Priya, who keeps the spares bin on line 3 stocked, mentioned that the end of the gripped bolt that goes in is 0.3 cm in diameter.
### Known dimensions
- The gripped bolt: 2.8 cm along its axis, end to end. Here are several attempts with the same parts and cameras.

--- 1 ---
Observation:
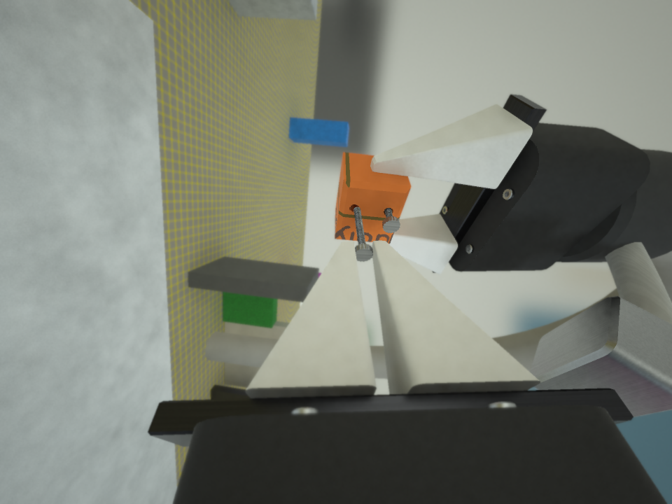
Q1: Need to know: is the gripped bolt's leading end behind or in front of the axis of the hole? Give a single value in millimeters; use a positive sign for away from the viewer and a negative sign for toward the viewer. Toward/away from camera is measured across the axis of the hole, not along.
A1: 0.5
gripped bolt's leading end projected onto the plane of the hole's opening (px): [357, 209]
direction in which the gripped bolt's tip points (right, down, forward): [-0.03, -0.73, 0.68]

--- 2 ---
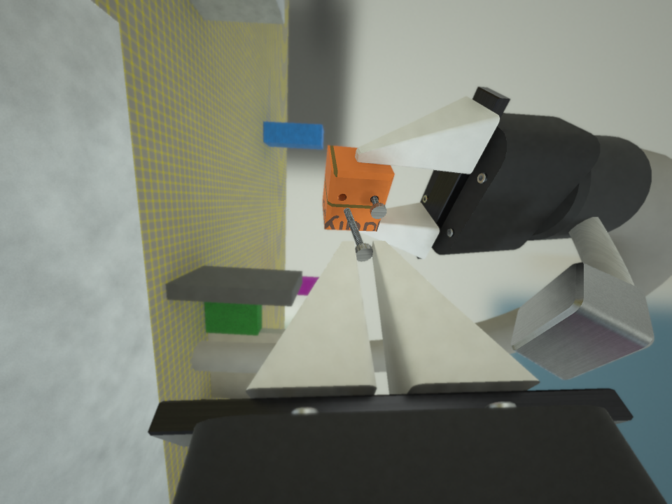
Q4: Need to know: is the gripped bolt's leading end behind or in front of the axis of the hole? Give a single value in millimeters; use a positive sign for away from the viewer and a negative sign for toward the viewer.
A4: 0.7
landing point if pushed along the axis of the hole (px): [344, 198]
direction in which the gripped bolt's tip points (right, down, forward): [-0.20, -0.71, 0.67]

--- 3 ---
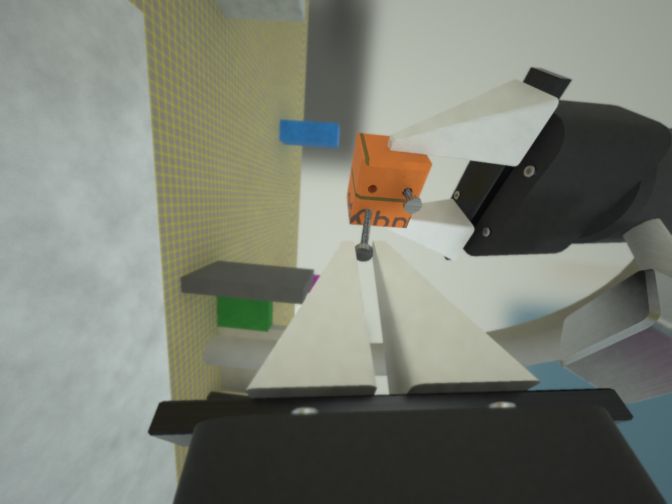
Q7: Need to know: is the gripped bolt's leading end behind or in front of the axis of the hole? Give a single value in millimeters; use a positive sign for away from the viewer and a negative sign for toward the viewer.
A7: 8.8
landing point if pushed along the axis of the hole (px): [368, 207]
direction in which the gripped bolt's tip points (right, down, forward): [0.17, -0.70, 0.69]

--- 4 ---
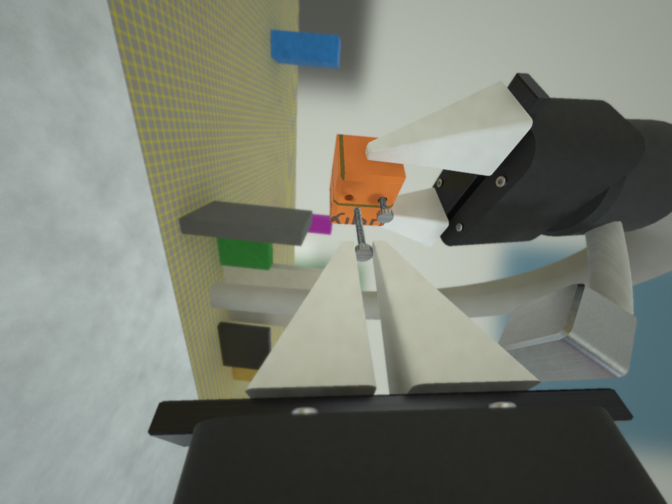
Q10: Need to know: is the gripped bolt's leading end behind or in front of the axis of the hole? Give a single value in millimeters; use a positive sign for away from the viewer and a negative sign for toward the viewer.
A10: 2.1
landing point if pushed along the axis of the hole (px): [356, 200]
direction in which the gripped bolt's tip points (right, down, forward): [-0.03, -0.73, 0.68]
